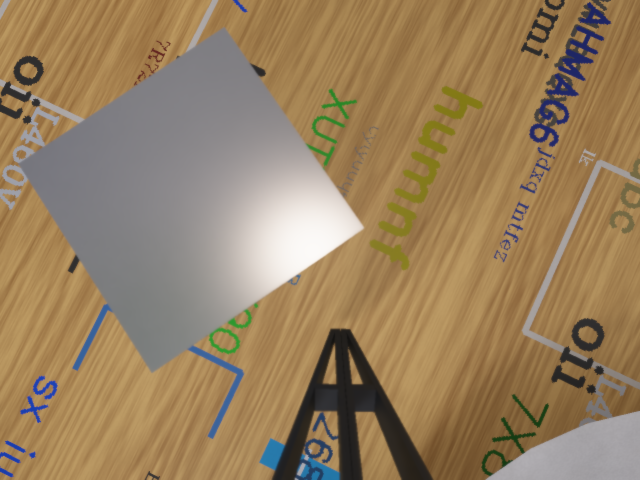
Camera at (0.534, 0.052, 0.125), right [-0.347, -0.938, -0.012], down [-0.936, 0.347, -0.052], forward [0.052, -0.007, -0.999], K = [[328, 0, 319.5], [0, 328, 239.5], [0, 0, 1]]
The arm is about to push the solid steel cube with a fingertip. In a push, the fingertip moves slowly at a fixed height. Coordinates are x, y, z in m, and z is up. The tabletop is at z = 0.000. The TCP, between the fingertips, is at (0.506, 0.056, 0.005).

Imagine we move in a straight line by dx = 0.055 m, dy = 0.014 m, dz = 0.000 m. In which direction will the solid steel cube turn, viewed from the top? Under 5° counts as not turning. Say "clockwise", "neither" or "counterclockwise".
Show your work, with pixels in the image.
The push goes from (340, 333) to (251, 206).
In the image, it goes mostly up.
The center of mass is at (226, 212). Projected to the push's height, it's at (244, 220).
The push's line passes right of the center of mass.
Pushing up, right of the center of mass, turns it counterclockwise.
Answer: counterclockwise

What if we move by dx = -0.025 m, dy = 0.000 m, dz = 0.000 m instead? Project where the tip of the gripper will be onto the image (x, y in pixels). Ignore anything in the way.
(364, 399)

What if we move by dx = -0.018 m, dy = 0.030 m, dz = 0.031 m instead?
(262, 467)
